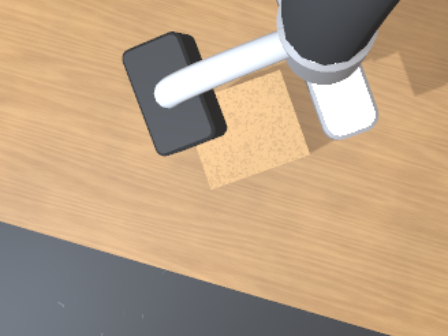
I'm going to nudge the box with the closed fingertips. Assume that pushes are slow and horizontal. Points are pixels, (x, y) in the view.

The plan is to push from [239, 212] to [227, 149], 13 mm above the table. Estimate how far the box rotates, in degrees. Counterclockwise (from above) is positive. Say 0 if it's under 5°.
-28
